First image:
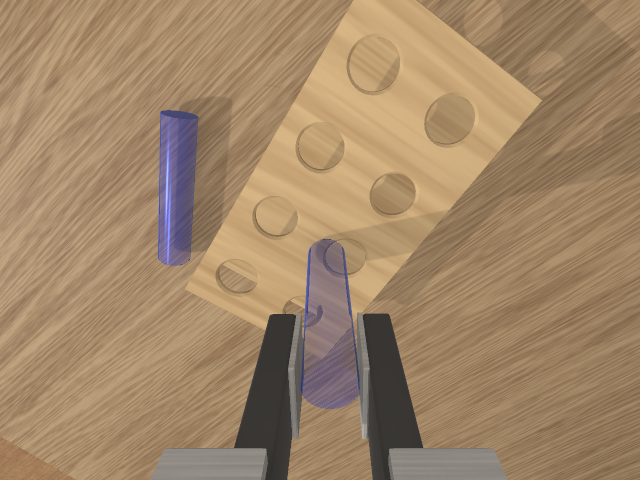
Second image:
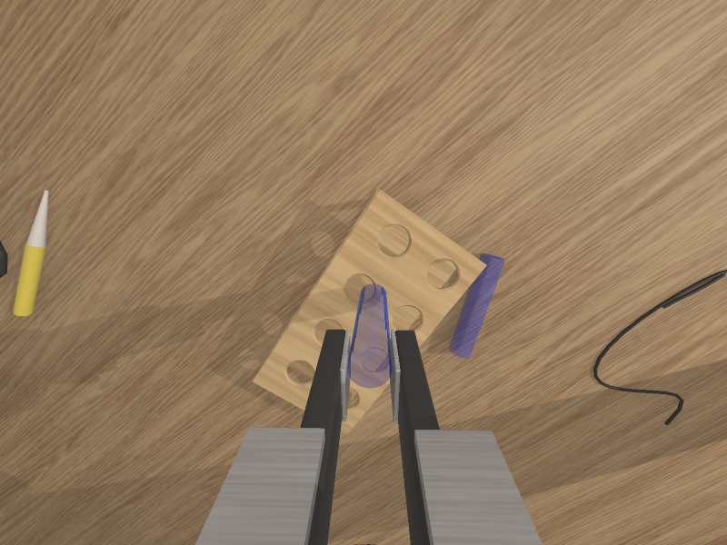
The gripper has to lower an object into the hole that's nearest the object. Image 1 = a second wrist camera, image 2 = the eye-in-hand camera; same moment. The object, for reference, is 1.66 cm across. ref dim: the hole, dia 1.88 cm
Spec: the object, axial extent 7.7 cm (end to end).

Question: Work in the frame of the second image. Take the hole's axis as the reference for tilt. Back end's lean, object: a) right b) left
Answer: b
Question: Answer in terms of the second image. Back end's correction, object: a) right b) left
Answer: a
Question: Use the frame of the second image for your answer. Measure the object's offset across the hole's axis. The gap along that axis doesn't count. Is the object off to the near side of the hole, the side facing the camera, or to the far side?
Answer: far
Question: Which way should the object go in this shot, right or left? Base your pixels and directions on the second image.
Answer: It should go left.
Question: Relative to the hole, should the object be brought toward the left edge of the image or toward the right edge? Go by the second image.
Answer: It should be brought toward the left edge.
